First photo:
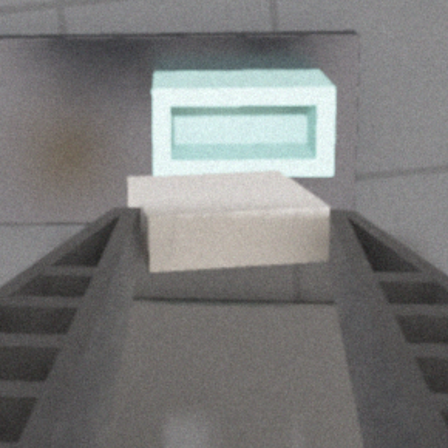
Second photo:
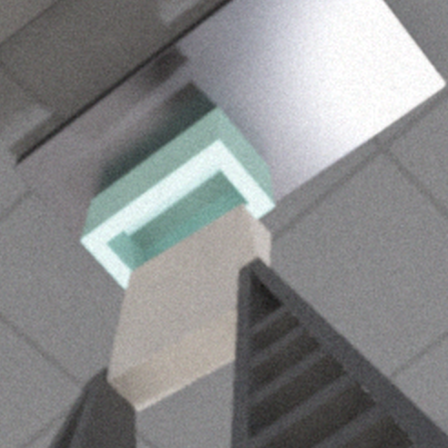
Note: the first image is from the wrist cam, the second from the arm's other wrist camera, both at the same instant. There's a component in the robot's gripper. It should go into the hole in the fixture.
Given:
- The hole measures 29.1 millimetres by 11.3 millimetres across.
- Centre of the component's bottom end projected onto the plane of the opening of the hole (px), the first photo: (198, 150)
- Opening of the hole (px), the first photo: (243, 133)
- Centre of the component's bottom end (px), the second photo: (198, 253)

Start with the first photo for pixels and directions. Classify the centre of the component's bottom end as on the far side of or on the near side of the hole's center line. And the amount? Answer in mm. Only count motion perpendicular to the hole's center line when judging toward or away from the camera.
Far side, 2 mm

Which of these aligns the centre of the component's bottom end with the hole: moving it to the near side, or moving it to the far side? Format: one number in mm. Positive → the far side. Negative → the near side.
-2
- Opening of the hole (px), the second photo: (176, 223)

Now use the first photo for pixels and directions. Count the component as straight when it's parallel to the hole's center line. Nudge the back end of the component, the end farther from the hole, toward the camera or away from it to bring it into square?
Away from it

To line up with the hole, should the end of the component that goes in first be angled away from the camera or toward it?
toward
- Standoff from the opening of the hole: 29 mm
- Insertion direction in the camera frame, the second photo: [0.03, -0.35, 0.94]
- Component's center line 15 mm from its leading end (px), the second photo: (191, 309)

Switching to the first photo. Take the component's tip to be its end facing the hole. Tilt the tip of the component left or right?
Right

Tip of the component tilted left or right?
Left
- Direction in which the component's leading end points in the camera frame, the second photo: [0.08, -0.49, 0.87]
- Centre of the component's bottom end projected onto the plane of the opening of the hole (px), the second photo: (200, 186)
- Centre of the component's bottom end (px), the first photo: (203, 195)
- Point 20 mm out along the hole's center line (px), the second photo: (173, 270)
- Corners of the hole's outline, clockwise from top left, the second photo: (104, 243), (215, 162), (250, 203), (139, 281)
